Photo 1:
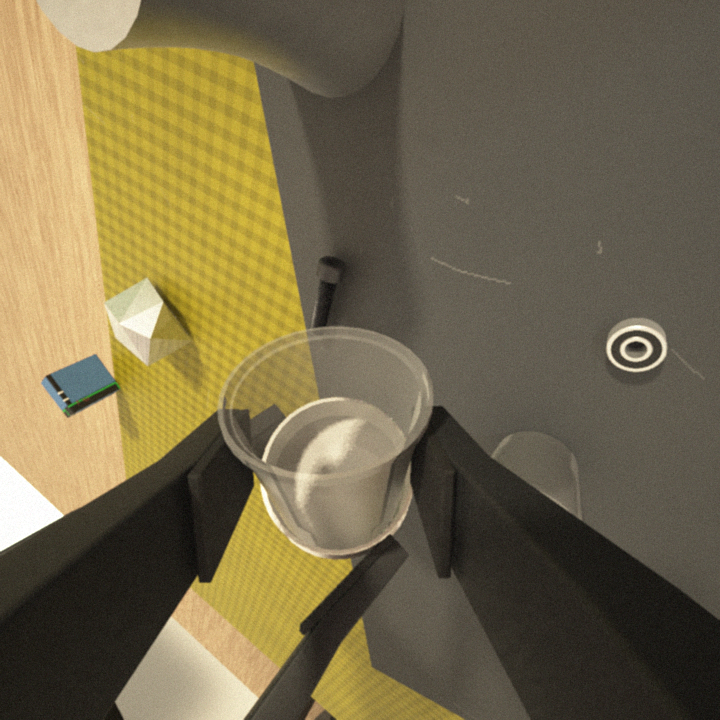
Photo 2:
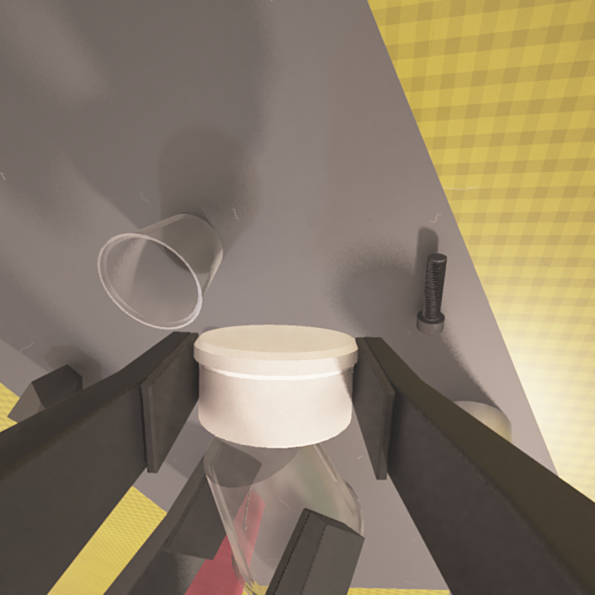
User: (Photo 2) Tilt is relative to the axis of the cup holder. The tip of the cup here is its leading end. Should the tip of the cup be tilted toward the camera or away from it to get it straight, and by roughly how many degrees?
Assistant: Away from the camera, 14°

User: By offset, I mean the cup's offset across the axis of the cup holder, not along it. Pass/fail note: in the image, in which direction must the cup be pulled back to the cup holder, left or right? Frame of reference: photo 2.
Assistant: Right

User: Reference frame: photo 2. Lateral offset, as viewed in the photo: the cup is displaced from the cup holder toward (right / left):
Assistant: Left

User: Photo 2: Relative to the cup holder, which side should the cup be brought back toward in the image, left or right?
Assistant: Right

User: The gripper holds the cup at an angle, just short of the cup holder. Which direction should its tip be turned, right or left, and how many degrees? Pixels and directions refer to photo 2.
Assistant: Right, 21 degrees

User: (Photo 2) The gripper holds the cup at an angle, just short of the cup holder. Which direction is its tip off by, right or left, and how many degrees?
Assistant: Left, 21 degrees

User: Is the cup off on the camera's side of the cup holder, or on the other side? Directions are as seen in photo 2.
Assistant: the camera's side

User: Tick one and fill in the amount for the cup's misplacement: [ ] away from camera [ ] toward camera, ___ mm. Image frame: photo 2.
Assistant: Toward camera, 4.0 mm
